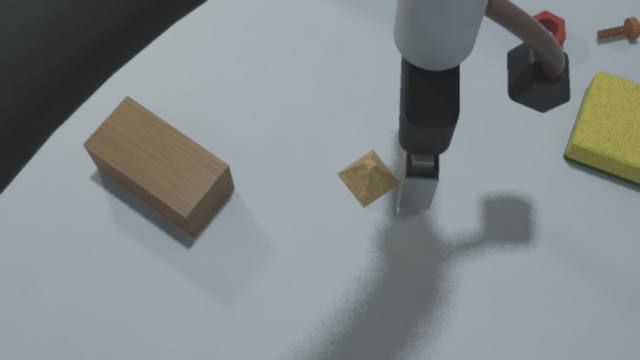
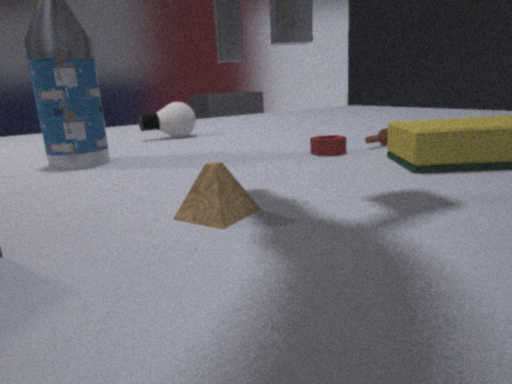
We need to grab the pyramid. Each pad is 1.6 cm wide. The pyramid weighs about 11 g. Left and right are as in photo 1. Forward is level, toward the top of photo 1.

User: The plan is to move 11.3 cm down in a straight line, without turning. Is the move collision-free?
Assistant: No.
